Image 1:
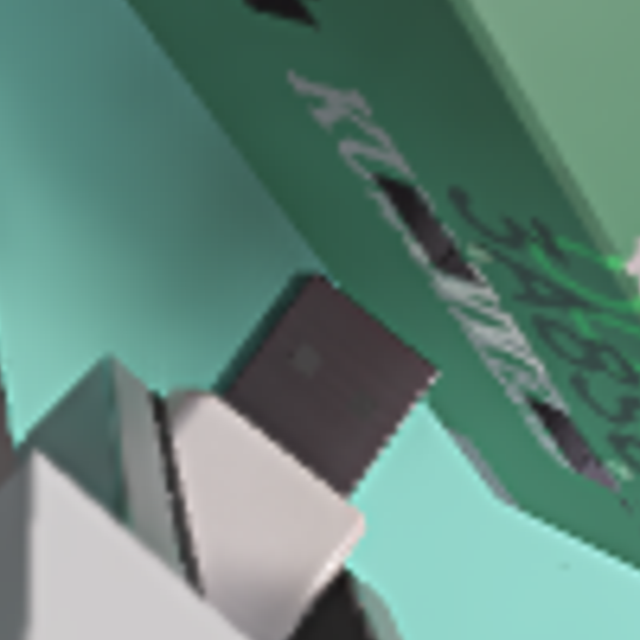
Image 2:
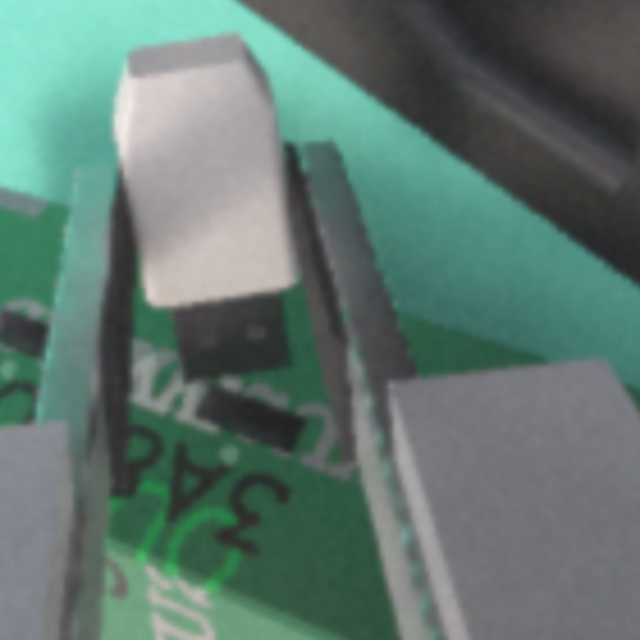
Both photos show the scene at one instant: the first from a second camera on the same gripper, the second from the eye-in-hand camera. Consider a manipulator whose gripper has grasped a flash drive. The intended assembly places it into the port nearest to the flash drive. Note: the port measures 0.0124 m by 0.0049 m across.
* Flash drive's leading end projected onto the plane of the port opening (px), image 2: [242, 415]
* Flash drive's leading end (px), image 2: [236, 361]
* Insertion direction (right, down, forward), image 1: [0.64, -0.75, 0.18]
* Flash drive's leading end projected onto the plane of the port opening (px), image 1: [432, 238]
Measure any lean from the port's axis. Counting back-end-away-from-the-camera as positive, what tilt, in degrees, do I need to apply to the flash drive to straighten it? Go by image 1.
-3 degrees
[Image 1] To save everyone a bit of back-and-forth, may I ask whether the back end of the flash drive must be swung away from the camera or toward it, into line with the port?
Toward
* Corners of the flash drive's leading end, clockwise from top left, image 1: [295, 270], [316, 268], [442, 371], [417, 369]
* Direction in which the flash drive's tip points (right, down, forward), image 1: [0.61, -0.78, 0.14]
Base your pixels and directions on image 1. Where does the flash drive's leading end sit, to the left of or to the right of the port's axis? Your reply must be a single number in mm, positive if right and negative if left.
0.7
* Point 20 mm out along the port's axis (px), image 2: [236, 279]
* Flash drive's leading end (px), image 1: [368, 320]
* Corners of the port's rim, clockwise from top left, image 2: [210, 382], [309, 418], [291, 455], [191, 417]
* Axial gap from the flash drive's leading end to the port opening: 8.0 mm
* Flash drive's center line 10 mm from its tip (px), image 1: [288, 429]
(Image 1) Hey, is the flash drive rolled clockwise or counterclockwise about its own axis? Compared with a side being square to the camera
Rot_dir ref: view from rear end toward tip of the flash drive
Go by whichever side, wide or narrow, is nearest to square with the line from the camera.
Clockwise
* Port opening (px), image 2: [250, 417]
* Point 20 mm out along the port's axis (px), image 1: [262, 438]
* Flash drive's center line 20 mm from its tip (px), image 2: [212, 214]
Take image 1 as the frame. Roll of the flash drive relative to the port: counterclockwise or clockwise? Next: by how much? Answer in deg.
31 deg counterclockwise
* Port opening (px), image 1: [427, 229]
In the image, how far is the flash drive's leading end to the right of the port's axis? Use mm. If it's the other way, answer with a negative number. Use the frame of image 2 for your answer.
-0.9
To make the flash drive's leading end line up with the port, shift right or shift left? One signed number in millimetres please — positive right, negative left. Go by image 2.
0.9
